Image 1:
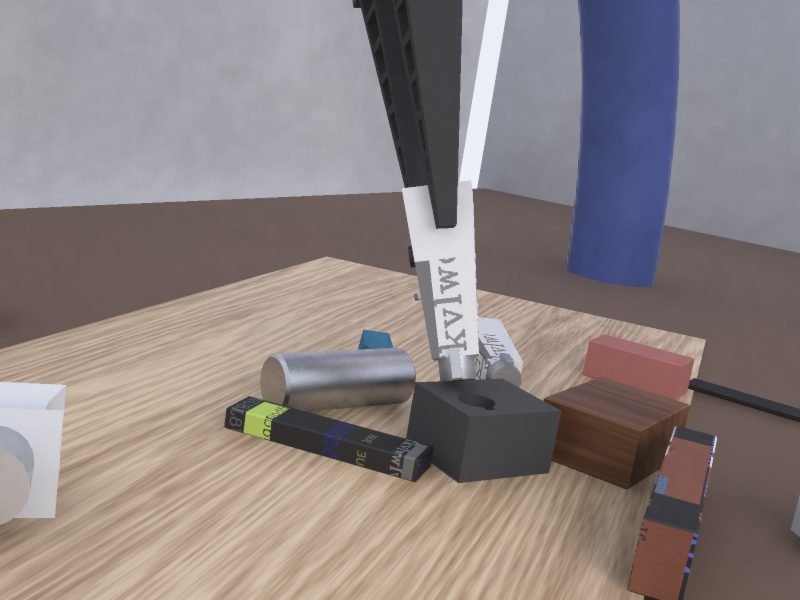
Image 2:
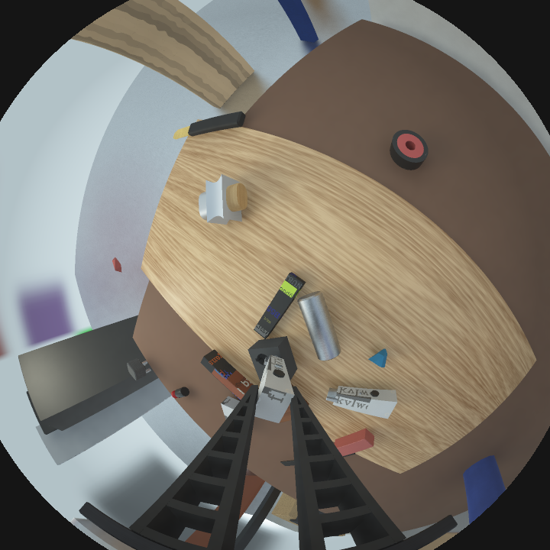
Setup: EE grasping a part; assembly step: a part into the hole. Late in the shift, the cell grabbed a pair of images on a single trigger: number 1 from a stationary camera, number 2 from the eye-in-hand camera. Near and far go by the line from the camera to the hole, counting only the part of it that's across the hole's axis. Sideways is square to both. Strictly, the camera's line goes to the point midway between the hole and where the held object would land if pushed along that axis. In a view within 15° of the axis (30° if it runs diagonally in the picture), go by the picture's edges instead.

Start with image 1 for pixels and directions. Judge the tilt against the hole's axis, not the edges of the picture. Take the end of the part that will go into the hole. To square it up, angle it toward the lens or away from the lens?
Away from the lens

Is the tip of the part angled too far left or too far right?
Too far right

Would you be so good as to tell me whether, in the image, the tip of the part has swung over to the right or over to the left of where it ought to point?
It has swung 16° over to the right.

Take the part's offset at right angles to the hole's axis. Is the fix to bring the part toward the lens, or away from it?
Toward the lens, 11.1 mm.

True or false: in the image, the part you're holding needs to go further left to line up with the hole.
False

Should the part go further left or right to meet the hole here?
right

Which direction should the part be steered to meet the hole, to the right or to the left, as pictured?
It should be steered to the right.
